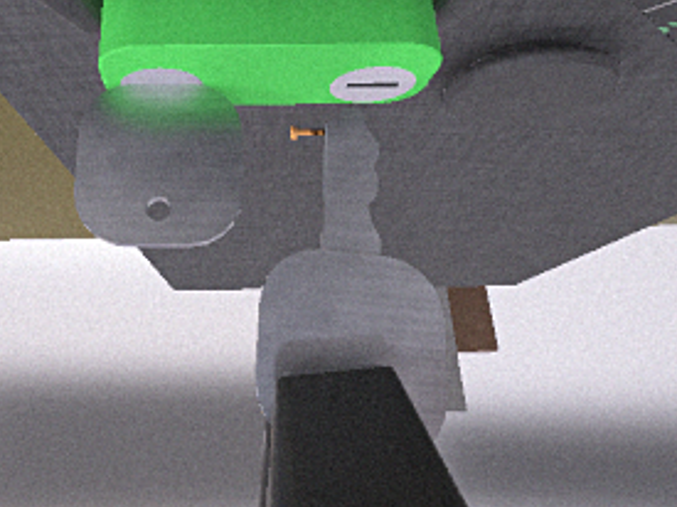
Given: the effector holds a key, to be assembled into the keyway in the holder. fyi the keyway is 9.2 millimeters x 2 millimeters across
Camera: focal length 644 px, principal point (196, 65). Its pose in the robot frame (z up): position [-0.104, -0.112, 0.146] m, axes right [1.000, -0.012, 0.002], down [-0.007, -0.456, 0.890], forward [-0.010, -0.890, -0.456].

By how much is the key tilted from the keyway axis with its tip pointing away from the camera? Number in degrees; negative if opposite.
-4
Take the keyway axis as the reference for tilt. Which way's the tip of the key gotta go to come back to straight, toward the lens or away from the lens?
Away
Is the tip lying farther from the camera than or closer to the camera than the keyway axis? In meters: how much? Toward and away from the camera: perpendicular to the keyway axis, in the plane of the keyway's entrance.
closer, 0.002 m
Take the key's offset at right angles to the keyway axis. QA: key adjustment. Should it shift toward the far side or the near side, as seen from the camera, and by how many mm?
Far side, 2 mm
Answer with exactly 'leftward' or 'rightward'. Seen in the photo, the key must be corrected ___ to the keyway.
rightward
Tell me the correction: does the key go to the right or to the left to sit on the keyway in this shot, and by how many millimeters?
To the right, 4 millimeters
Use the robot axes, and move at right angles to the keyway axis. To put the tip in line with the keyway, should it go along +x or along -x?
+x
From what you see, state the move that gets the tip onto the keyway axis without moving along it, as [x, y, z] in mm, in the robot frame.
[4.4, -1.4, 0.0]
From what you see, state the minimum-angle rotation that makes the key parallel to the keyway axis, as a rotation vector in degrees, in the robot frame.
[-5, 6, 0]
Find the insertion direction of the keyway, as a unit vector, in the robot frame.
[0.00, 0.01, -1.00]
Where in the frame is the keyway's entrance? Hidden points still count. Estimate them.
(372, 85)
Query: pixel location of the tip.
(352, 110)
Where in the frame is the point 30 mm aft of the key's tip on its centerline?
(350, 292)
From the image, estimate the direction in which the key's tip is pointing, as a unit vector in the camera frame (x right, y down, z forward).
[0.10, -0.93, 0.36]
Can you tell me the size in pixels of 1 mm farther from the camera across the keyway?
2.3
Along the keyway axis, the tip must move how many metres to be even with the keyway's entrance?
0.005 m
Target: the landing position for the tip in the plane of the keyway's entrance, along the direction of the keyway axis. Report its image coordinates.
(348, 82)
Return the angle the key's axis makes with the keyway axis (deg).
8°
